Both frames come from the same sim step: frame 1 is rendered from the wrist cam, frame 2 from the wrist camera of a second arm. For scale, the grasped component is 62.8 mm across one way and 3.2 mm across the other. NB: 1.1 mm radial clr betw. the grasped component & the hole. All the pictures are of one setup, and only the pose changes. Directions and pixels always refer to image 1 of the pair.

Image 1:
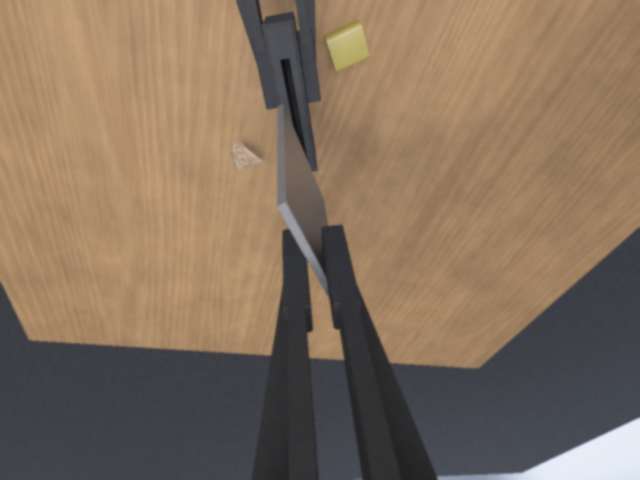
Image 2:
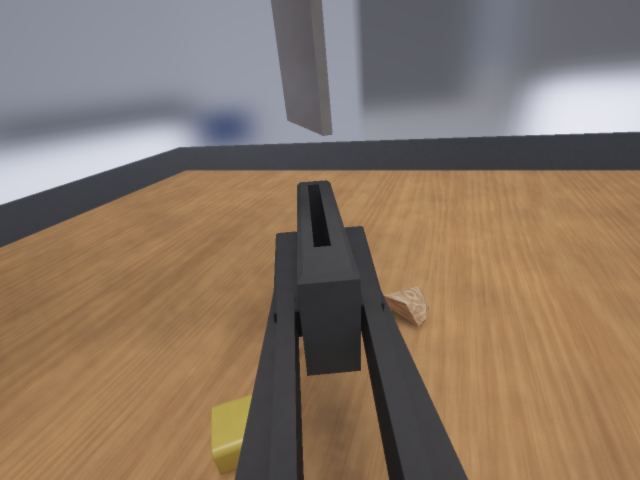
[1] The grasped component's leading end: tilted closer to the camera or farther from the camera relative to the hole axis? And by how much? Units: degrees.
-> 1 deg closer
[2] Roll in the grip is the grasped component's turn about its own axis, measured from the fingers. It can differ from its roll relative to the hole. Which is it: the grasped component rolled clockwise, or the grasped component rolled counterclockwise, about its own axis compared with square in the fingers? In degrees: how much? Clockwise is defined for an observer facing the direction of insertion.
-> 18 deg counterclockwise
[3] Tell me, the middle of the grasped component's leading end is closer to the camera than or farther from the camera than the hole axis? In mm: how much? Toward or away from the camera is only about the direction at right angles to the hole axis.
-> 11.8 mm farther
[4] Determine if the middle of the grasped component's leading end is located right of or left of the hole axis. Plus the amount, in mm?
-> 4.0 mm right
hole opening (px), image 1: (295, 117)
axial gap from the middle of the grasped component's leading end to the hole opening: 30.1 mm

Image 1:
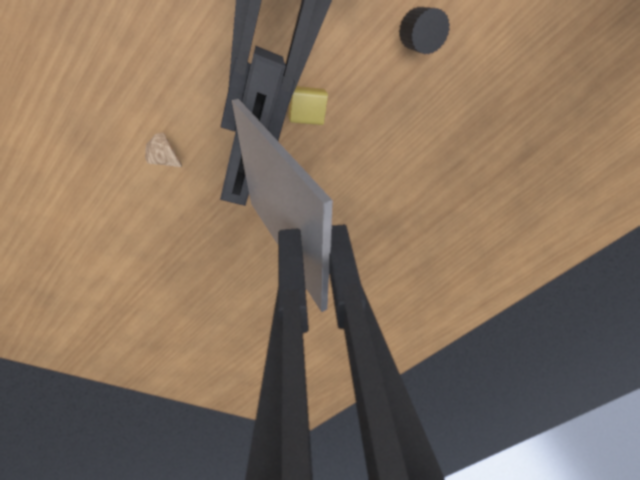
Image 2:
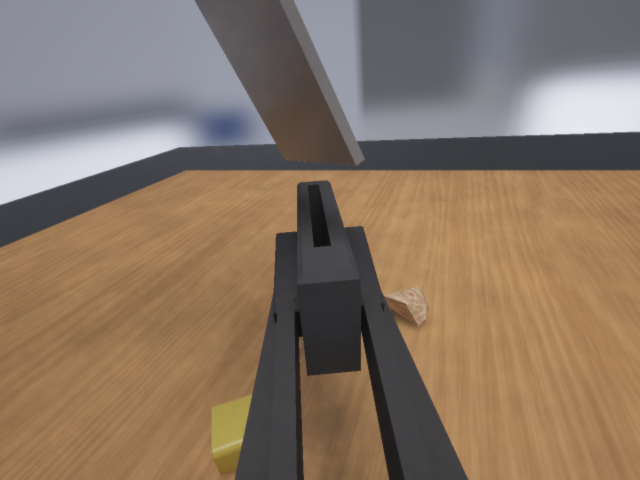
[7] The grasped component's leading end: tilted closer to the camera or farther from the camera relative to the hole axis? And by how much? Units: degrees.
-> 2 deg closer
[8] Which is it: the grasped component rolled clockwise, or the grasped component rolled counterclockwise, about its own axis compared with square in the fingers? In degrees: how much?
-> 2 deg clockwise
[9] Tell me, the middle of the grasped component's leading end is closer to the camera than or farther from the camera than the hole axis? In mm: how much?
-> 2.5 mm closer
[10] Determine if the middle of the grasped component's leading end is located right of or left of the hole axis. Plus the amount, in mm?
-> 0.6 mm left
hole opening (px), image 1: (247, 148)
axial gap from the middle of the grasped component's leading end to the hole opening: 20.1 mm

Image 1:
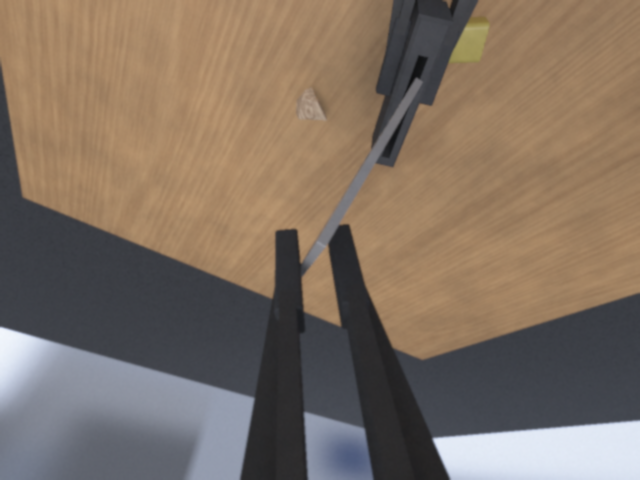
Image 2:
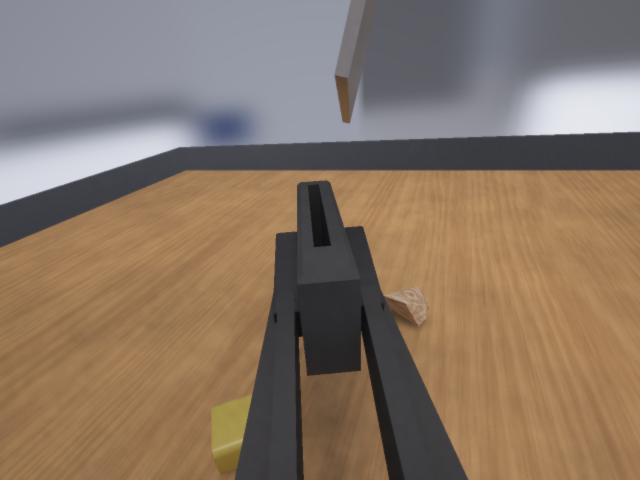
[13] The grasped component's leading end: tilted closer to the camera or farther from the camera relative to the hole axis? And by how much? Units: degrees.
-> 8 deg closer
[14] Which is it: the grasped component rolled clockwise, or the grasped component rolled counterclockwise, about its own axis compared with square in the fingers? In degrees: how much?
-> 15 deg clockwise
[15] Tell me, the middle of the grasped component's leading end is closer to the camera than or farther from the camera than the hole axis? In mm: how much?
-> 12.4 mm closer
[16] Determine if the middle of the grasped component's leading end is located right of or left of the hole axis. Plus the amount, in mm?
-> 7.5 mm left
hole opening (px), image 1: (401, 113)
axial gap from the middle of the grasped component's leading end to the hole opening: 38.0 mm

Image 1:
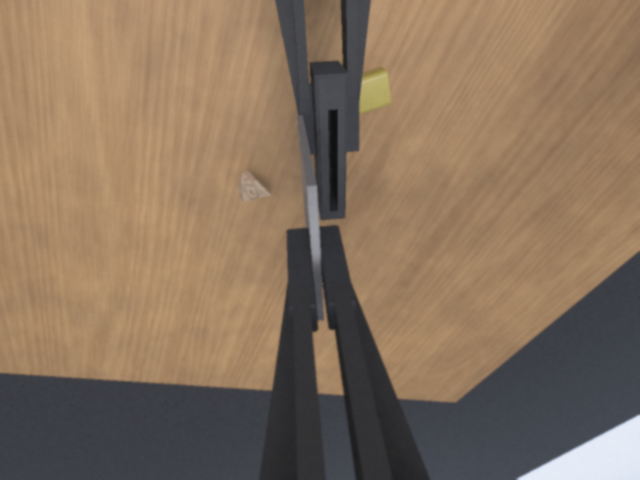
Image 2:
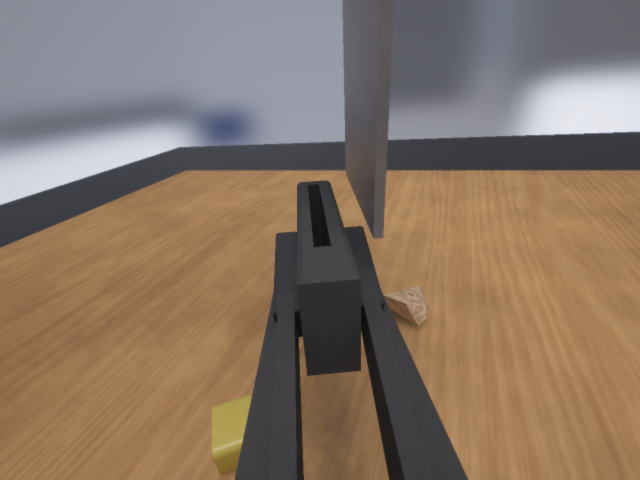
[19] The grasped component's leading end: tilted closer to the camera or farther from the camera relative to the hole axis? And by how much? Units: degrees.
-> 3 deg farther
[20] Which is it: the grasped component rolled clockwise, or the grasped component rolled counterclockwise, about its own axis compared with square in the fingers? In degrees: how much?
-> 0 deg
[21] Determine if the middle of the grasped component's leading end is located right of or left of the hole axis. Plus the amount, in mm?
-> 17.8 mm left
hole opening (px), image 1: (333, 165)
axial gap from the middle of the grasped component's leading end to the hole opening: 2.0 mm
